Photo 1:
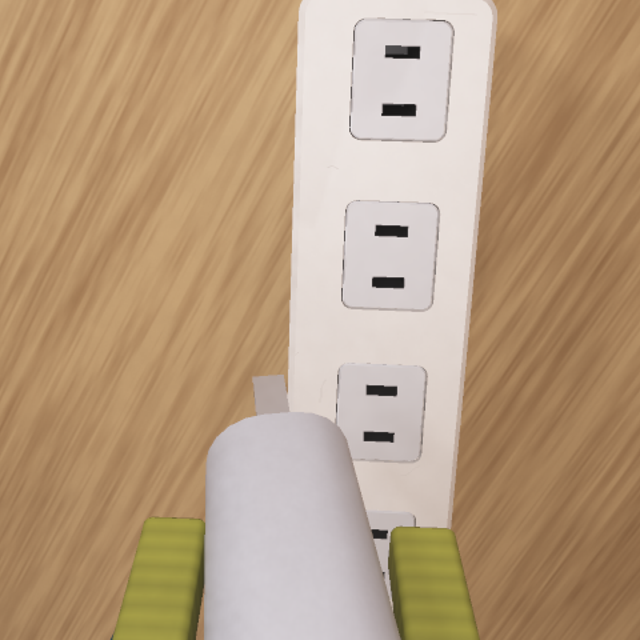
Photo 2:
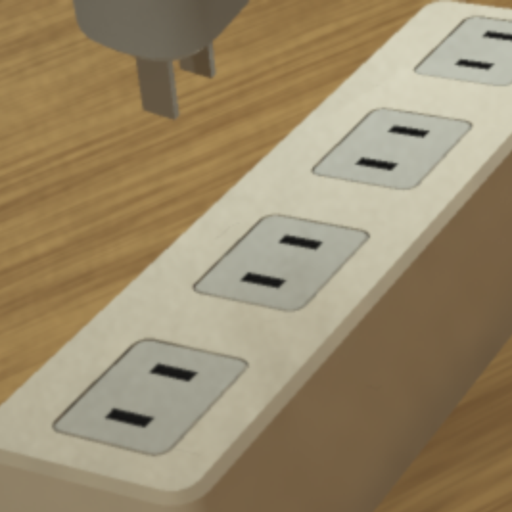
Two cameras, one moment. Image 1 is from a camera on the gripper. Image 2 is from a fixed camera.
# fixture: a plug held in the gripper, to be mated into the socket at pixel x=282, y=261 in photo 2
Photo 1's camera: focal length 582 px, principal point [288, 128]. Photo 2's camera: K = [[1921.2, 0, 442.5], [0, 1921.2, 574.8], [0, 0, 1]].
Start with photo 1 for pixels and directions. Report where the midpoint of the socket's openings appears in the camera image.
[380, 413]
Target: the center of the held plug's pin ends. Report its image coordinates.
[267, 402]
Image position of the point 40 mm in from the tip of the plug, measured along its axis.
[293, 611]
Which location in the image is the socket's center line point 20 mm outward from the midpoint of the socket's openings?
[391, 477]
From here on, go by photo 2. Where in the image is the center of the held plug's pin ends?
[179, 93]
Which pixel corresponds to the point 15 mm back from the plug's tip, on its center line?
[170, 19]
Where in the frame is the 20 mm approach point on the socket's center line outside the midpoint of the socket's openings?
[265, 155]
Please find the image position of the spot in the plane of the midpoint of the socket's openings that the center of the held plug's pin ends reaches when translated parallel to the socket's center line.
[198, 191]
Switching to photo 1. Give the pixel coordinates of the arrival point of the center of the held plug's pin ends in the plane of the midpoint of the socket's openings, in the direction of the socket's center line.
[273, 350]
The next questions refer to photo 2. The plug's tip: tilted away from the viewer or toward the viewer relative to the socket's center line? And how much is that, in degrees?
Away, 11°
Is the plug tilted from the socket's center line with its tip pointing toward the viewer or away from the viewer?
Away
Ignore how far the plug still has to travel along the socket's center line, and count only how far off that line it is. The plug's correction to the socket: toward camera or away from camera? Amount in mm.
Toward camera, 28 mm.
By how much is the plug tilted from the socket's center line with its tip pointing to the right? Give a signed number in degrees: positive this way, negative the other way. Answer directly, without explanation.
-3
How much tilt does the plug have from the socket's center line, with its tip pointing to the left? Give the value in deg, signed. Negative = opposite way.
3
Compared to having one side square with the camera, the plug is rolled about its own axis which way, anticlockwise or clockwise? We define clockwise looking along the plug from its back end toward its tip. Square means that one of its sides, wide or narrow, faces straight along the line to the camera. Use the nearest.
Clockwise
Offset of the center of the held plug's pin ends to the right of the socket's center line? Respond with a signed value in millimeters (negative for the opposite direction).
-12
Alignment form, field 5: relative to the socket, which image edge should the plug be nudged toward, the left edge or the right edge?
Right edge
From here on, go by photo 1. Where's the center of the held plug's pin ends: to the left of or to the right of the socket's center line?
Left
